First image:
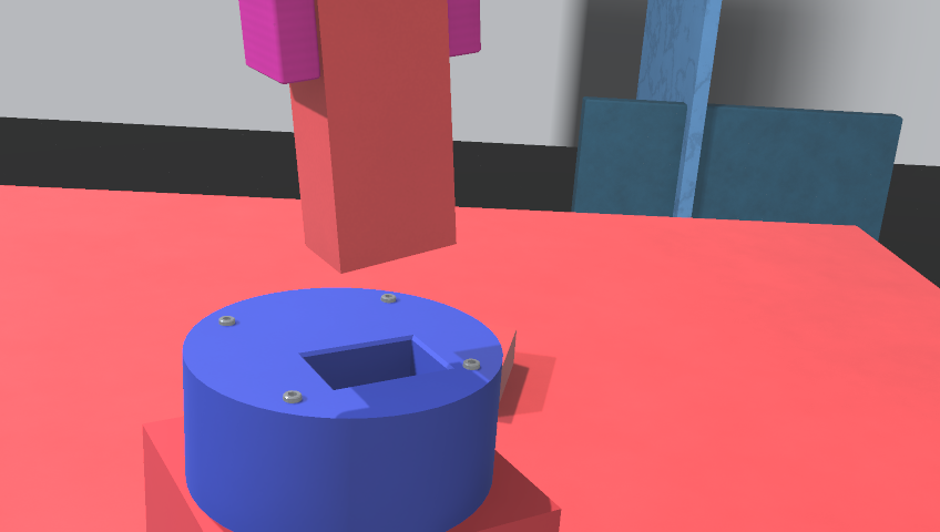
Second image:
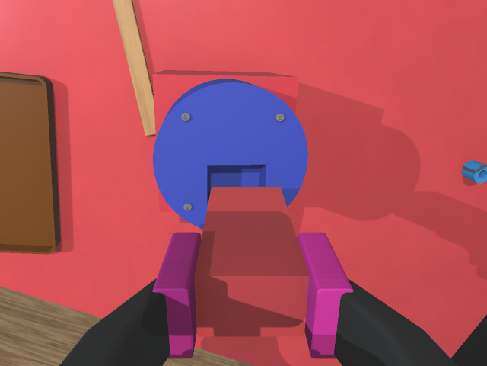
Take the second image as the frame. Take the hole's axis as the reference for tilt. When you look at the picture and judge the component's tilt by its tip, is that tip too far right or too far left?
The tip is too far right.
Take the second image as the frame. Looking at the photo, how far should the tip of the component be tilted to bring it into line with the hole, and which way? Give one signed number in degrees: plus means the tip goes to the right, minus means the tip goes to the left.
-7°
